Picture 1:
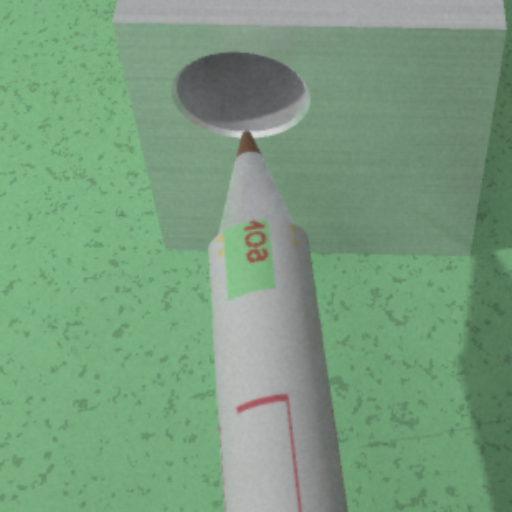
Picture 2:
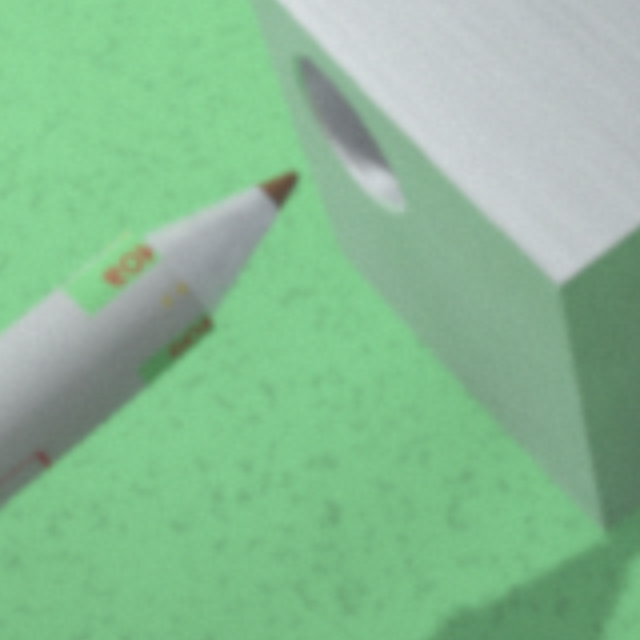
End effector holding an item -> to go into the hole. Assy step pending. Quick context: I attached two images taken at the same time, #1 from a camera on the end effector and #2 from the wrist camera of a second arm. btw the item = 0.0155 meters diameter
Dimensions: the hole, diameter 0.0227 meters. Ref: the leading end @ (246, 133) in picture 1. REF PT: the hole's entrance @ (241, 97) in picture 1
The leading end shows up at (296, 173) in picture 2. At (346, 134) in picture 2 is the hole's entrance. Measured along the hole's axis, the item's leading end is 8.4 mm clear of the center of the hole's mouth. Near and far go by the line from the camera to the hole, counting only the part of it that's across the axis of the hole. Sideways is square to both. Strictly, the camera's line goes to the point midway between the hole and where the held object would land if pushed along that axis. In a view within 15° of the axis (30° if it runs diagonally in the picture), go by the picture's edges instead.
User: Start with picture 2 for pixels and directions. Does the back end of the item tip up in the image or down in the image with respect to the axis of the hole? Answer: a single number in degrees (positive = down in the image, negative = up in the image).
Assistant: 9
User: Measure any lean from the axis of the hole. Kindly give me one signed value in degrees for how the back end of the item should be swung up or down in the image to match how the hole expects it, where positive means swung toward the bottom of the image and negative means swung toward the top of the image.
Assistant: -9°
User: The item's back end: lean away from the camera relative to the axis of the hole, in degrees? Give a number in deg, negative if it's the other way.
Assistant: -6
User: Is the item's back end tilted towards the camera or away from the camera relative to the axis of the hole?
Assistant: towards
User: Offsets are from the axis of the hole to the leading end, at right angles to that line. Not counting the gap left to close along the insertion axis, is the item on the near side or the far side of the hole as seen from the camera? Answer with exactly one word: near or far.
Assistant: near
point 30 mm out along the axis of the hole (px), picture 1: (221, 254)
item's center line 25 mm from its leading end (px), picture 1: (260, 271)
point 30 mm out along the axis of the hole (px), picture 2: (143, 258)
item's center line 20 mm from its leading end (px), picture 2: (176, 276)
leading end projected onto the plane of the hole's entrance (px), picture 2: (352, 138)
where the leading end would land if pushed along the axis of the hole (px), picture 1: (251, 93)
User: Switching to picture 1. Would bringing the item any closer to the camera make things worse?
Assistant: Yes
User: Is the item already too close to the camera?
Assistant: Yes
